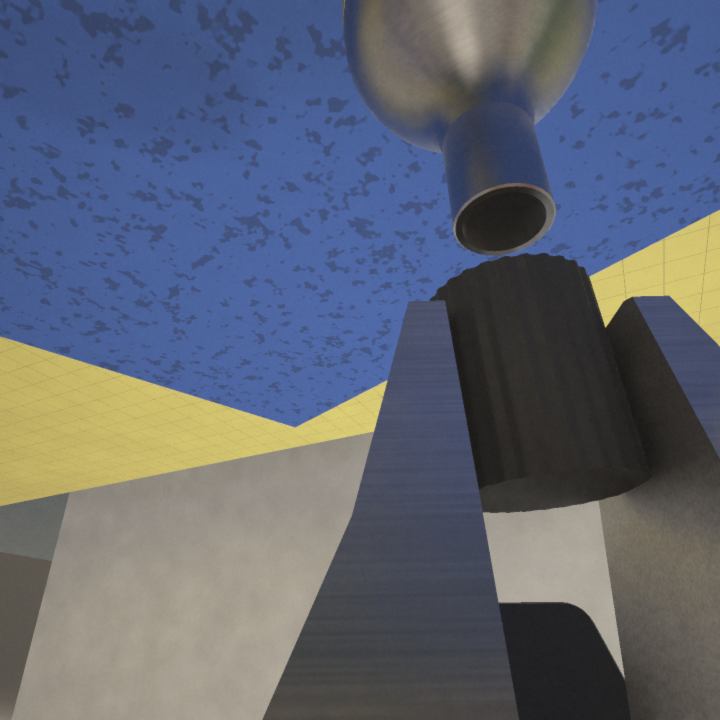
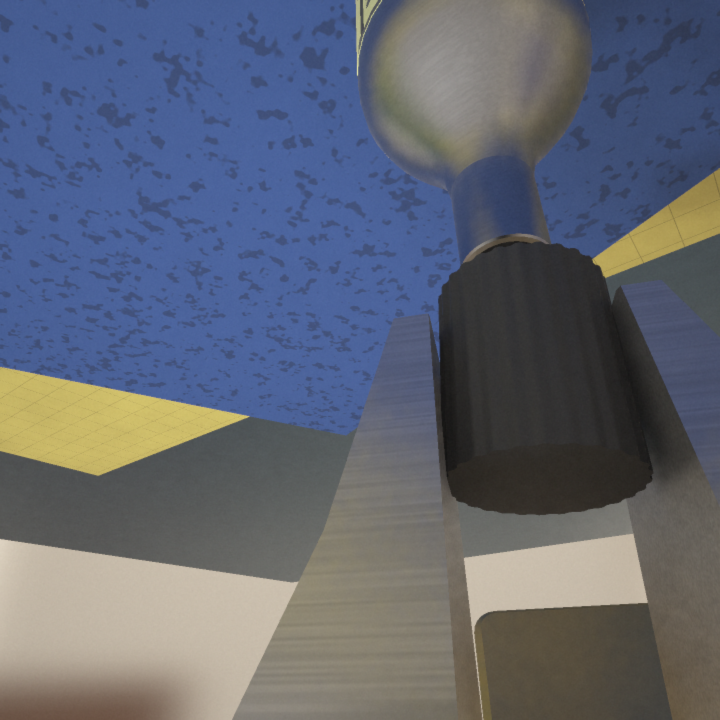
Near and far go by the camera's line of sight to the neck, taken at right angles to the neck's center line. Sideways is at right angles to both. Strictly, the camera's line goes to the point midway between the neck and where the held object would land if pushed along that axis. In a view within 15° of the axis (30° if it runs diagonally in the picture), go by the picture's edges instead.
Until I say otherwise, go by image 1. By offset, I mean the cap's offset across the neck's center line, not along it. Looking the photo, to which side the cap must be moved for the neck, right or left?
Right
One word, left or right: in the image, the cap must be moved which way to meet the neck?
right
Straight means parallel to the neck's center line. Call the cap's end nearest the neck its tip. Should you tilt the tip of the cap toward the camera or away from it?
away
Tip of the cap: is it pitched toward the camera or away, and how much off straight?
Toward, 4.6°
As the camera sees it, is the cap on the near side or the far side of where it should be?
the far side
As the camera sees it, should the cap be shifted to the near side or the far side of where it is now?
the near side
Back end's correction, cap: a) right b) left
b
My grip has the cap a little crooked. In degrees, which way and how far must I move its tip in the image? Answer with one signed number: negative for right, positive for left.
-1.9°
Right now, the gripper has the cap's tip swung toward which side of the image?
Left
